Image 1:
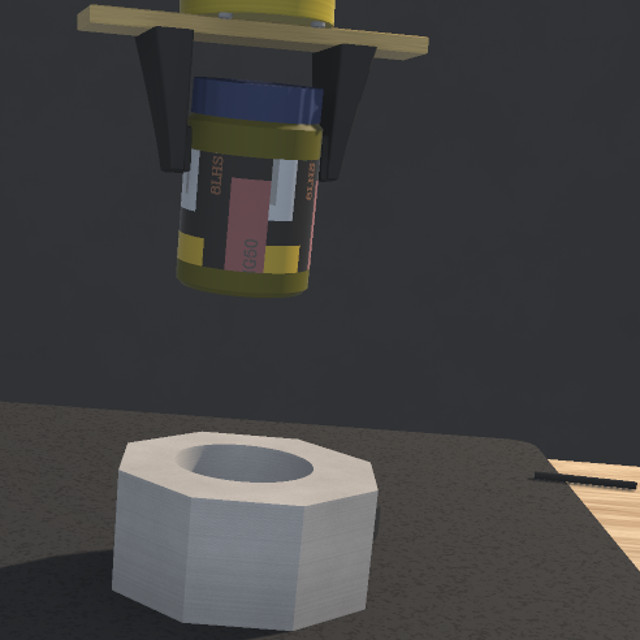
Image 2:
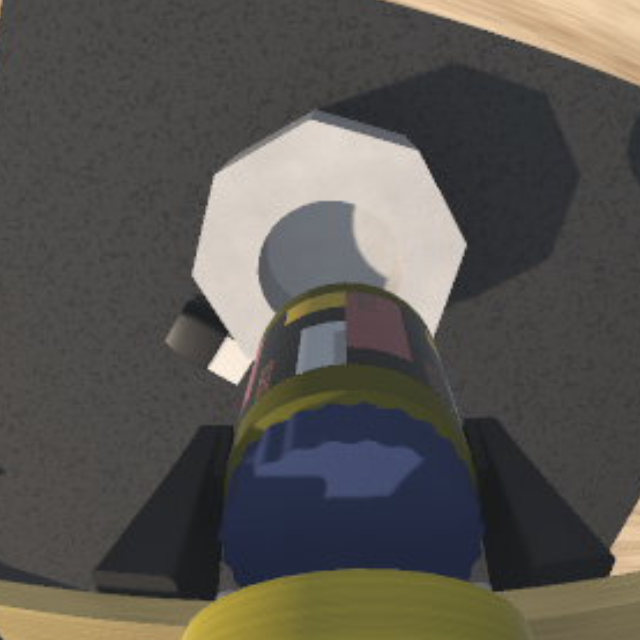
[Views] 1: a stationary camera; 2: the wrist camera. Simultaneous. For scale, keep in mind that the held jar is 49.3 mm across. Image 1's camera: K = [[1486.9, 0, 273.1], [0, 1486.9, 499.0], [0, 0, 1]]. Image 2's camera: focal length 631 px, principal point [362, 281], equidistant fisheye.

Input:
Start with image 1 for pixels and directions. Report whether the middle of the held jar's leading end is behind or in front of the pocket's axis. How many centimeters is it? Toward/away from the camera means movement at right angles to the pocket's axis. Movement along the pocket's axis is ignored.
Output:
0.25 cm behind

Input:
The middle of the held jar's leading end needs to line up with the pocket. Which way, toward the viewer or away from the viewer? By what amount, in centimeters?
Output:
0.25 cm toward

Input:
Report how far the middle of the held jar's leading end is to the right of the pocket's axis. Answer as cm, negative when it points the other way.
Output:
-0.62
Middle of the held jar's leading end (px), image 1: [241, 286]
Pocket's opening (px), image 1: [243, 462]
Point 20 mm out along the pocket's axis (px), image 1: [247, 412]
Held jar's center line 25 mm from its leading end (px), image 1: [247, 219]
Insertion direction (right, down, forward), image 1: [-0.08, 0.96, 0.28]
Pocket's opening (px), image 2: [330, 271]
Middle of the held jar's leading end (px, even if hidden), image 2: [347, 364]
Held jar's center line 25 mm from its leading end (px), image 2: [348, 410]
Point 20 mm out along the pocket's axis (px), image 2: [329, 290]
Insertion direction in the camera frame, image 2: [-0.04, -0.34, 0.94]
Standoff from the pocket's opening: 6.71 cm
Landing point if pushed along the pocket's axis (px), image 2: [344, 282]
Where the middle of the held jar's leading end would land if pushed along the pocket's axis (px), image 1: [227, 459]

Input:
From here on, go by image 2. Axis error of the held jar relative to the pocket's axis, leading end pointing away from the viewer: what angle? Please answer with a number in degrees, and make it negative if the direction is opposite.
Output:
1
